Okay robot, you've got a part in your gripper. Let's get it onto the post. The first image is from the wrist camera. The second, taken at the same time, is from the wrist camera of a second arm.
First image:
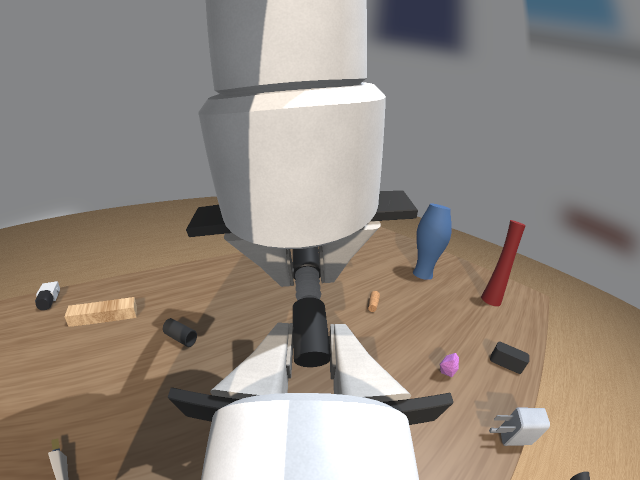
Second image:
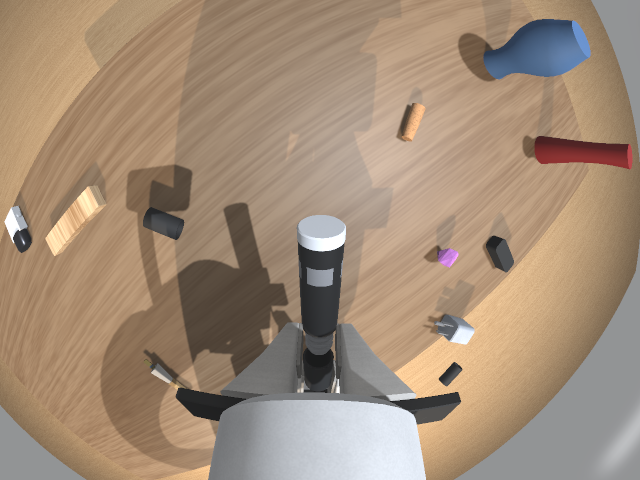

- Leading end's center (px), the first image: (308, 307)
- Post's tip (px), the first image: (308, 301)
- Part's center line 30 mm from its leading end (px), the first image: (312, 352)
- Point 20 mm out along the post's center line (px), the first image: (311, 329)
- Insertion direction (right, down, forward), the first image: [-0.10, -0.64, 0.76]
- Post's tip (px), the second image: (319, 346)
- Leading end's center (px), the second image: (318, 356)
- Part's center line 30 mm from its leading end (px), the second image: (318, 377)
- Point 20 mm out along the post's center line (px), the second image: (318, 362)
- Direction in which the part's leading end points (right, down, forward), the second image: [0.03, -0.83, -0.56]
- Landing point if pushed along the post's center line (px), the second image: (318, 350)
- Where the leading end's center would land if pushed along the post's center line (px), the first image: (308, 298)

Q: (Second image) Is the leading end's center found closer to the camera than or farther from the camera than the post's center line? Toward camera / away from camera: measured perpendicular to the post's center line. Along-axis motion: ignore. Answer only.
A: Closer

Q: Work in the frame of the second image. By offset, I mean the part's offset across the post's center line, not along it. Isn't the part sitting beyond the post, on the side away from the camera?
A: No
